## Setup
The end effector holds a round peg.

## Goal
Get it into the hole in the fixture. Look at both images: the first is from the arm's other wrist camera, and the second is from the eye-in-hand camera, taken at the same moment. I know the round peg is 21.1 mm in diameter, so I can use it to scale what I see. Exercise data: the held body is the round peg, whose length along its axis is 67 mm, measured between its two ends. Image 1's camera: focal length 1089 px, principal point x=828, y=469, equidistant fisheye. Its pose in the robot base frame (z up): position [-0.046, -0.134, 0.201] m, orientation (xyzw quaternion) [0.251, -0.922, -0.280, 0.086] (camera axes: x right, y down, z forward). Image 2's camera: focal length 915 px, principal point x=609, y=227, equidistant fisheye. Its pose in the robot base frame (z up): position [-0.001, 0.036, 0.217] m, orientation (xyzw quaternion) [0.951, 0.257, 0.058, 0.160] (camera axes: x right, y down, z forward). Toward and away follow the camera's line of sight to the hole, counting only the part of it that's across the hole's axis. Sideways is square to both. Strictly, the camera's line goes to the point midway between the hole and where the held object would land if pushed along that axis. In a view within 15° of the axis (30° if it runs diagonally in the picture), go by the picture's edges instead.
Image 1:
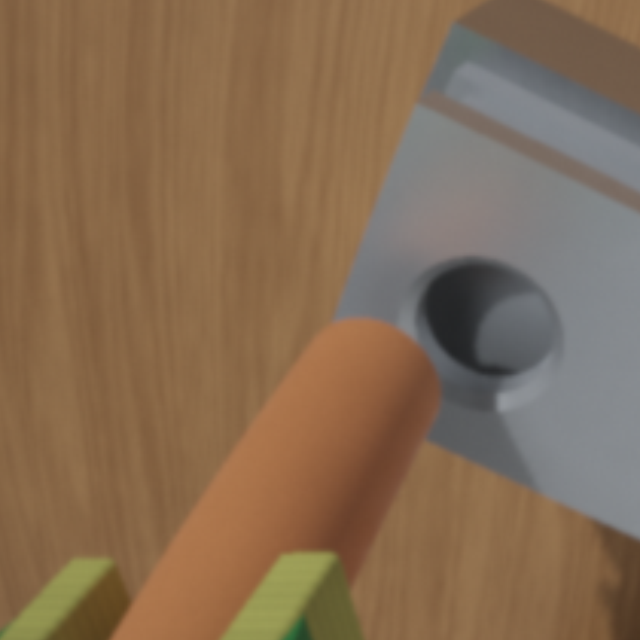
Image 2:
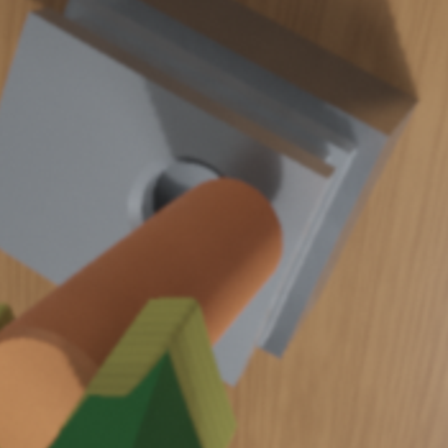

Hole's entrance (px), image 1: x=479, y=336
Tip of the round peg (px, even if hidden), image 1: x=374, y=379
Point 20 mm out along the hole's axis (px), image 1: x=442, y=406
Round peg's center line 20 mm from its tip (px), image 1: x=323, y=462
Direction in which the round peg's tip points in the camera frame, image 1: [0.00, -0.59, 0.81]
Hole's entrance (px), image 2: x=186, y=220
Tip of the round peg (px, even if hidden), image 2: x=229, y=234
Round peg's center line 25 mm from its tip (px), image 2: x=175, y=285
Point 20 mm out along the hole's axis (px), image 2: x=142, y=258
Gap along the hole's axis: 10.5 mm
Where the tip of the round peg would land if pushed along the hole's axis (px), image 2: x=249, y=215
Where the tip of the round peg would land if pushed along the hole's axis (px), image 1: x=397, y=344
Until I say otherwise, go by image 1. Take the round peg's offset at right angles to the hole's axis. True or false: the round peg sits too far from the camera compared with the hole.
True
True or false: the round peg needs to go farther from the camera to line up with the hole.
False
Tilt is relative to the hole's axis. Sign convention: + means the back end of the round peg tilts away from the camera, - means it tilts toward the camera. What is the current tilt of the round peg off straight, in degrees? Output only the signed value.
+2
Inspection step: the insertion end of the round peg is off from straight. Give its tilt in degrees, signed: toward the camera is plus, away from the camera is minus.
2°
